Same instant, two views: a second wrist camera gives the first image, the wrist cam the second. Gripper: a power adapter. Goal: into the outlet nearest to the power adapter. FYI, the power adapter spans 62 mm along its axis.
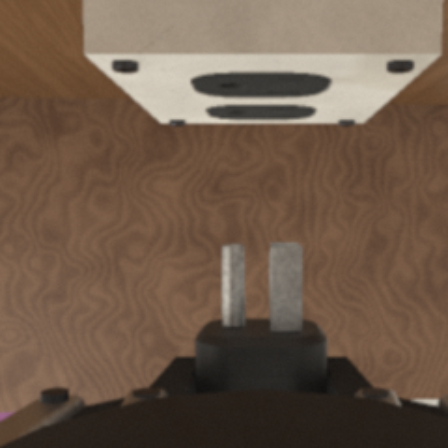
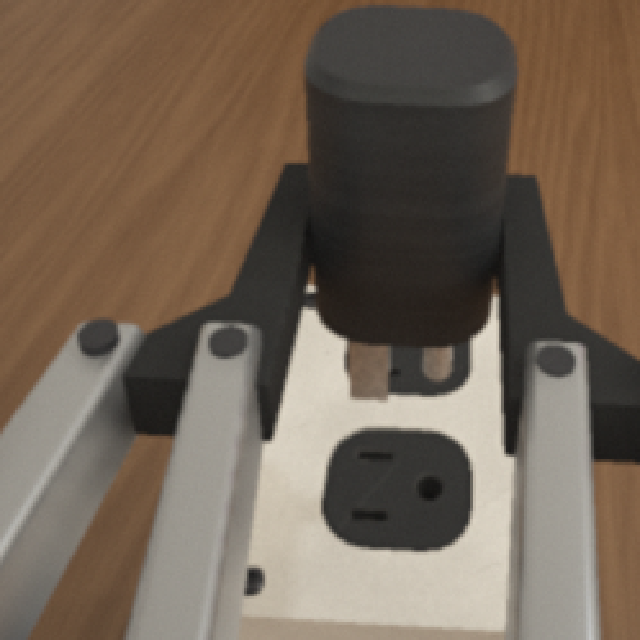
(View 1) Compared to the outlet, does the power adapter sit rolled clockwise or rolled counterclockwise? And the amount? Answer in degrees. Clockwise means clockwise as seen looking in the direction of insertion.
0°
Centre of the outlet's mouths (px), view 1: (261, 86)
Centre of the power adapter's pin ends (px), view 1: (261, 243)
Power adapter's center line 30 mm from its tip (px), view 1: (261, 382)
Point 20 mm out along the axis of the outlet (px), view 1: (261, 184)
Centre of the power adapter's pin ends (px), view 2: (402, 369)
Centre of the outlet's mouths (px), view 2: (398, 485)
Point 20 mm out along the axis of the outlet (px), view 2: (400, 416)
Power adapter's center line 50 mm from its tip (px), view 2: (410, 122)
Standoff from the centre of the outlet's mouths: 32.3 mm
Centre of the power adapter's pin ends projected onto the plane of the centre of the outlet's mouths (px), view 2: (398, 485)
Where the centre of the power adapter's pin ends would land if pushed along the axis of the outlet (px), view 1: (261, 86)
